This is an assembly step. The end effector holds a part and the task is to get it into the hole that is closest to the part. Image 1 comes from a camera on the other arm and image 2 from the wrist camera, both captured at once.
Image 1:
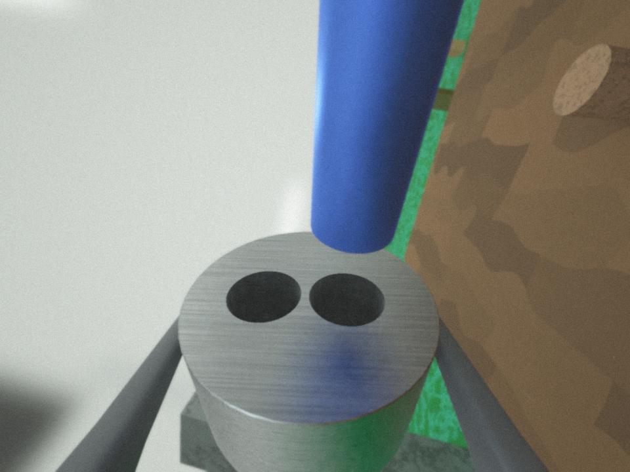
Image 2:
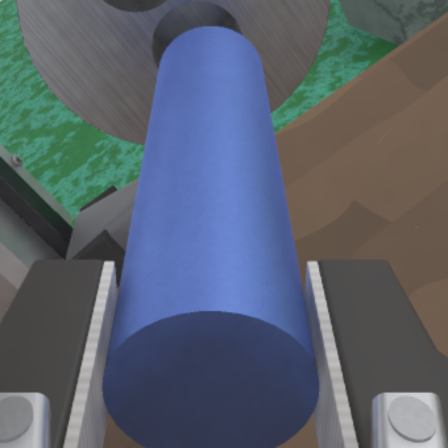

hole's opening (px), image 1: (346, 296)
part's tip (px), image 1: (352, 225)
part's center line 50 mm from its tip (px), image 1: (384, 24)
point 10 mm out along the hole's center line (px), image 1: (348, 275)
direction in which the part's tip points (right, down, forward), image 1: [-0.03, 0.77, 0.63]
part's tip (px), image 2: (210, 74)
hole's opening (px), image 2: (197, 46)
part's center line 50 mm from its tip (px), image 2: (210, 195)
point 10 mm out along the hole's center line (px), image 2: (200, 56)
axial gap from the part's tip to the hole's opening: 29.0 mm
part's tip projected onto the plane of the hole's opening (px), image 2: (201, 43)
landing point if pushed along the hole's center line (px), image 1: (345, 294)
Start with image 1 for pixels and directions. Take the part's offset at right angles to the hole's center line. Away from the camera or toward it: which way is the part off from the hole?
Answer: away
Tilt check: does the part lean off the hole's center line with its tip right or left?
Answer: left
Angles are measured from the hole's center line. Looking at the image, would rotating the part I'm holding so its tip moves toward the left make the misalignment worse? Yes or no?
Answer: Yes
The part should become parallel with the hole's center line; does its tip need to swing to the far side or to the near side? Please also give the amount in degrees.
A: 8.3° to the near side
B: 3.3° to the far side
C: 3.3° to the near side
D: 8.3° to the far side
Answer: A
